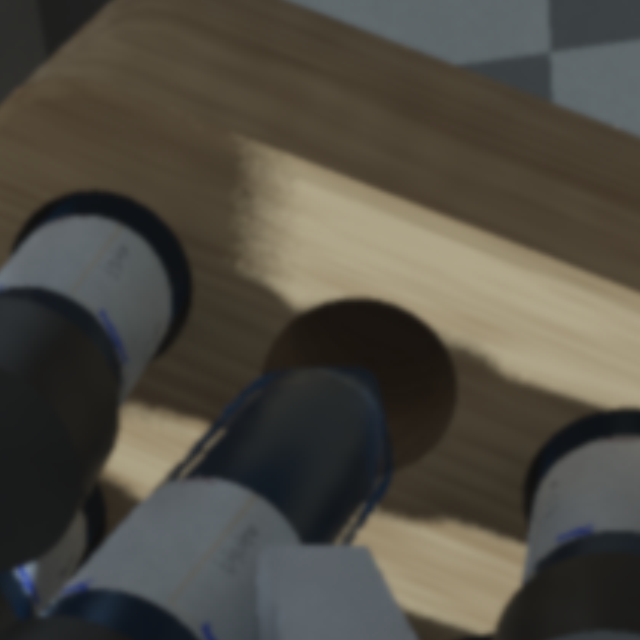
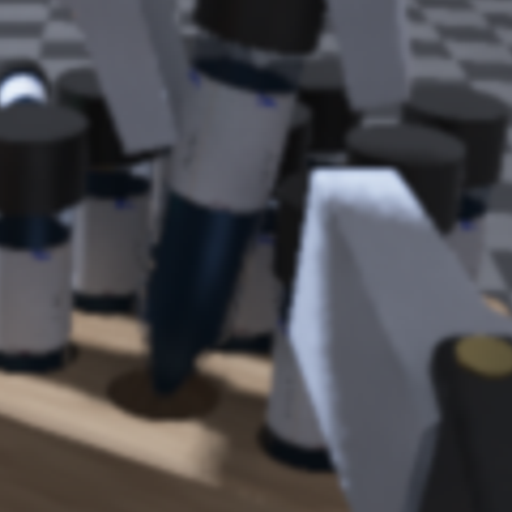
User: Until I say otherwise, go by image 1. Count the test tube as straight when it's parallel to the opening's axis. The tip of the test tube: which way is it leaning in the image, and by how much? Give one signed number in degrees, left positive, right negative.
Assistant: -9°
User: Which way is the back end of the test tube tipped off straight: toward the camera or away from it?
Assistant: The back end is tipped away from the camera.
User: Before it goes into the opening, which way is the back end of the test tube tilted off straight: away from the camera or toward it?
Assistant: The back end is tilted 4° away from the camera.
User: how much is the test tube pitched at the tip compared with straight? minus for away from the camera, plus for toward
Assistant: +4°
